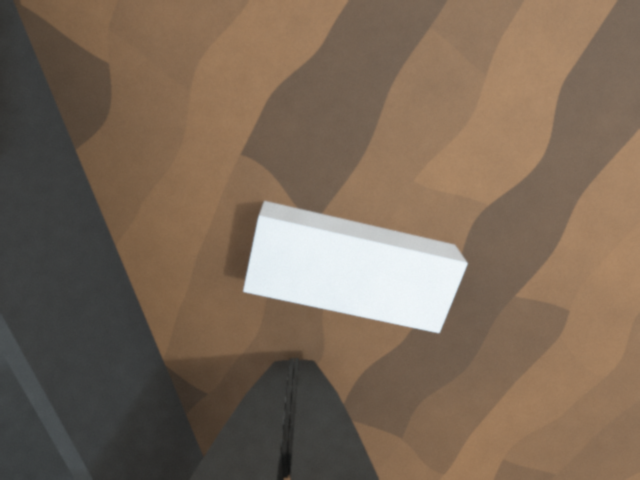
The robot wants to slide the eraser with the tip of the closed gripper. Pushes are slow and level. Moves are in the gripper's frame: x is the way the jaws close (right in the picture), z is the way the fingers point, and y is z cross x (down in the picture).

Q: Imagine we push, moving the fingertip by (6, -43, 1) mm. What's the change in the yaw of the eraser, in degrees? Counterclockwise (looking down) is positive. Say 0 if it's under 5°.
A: -34
